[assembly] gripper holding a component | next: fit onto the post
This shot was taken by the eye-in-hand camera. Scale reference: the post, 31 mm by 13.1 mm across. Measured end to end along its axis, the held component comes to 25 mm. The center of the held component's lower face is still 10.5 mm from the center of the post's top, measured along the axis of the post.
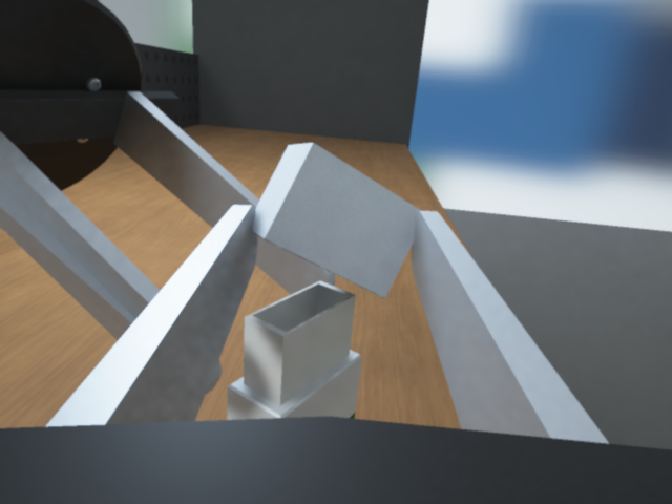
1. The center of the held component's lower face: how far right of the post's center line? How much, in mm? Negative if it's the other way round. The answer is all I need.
2.0
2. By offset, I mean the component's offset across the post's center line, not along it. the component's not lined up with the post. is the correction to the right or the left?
to the left
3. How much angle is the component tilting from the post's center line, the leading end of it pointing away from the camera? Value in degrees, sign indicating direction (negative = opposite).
-20.3
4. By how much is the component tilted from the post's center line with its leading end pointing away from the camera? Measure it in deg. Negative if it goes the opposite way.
-20.3
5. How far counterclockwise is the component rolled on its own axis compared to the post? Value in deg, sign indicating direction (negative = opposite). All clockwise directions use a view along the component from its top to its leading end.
-34.0
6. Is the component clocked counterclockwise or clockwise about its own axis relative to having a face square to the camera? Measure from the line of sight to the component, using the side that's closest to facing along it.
Counterclockwise
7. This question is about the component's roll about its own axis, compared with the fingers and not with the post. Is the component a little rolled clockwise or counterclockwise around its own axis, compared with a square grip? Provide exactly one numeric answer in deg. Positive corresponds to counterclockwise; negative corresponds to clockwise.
26.1
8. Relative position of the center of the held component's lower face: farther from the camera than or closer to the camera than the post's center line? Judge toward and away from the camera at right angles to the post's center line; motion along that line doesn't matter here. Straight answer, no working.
Farther
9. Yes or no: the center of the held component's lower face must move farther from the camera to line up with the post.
No
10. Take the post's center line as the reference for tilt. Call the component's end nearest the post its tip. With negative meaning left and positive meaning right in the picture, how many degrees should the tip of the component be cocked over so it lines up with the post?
22.8°
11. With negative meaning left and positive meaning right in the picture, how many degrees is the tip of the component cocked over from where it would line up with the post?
-22.8°
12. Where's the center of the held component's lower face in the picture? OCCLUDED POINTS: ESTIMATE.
(314, 263)
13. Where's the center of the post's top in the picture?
(304, 305)
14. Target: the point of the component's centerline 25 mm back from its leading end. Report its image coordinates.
(356, 181)
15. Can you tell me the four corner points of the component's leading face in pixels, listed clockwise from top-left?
(245, 228), (353, 281), (384, 298), (263, 239)
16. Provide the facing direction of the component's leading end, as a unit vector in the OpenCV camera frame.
[-0.45, 0.89, -0.02]
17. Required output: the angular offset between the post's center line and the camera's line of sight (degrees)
62.4°
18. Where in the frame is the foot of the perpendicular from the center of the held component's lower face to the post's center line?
(306, 269)
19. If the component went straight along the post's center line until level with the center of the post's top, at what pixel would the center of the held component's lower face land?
(312, 298)
